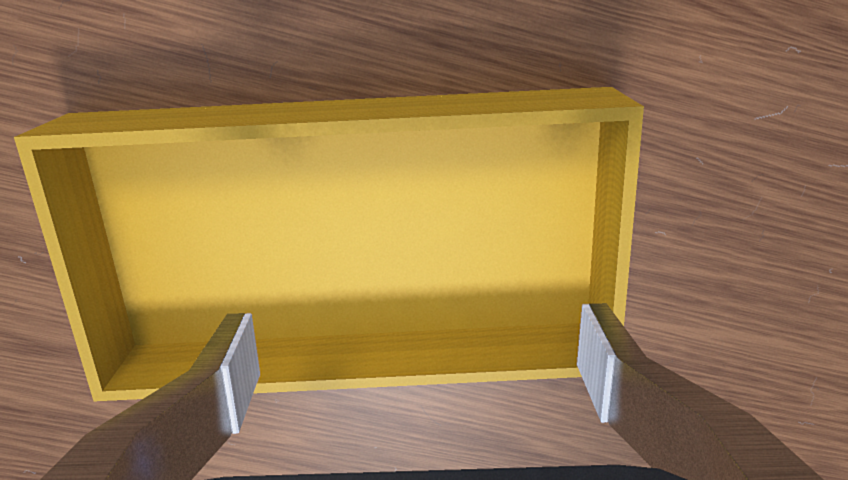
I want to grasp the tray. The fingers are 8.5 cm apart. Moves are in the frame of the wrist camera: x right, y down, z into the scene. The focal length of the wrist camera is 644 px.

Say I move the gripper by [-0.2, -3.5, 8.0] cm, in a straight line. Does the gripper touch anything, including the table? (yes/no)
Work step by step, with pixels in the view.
Path of the gripper's tip: [418, 339] to [415, 218]
Height above the table: 7.5 cm to -1.3 cm
After 7.3 cm, a finger hits the tray at [536, 207].
Answer: yes

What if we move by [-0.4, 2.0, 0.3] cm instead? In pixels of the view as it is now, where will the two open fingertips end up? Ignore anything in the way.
[242, 415] and [559, 406]

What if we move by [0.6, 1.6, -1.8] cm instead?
[262, 425] and [624, 414]

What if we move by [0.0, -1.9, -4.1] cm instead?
[201, 279] and [629, 268]

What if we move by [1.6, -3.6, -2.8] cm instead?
[295, 200] and [680, 190]

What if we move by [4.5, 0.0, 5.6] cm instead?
[427, 318] and [669, 311]

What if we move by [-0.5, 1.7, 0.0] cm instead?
[236, 407] and [559, 397]

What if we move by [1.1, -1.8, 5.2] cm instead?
[328, 267] and [575, 261]

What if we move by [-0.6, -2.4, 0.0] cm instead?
[234, 251] and [557, 242]
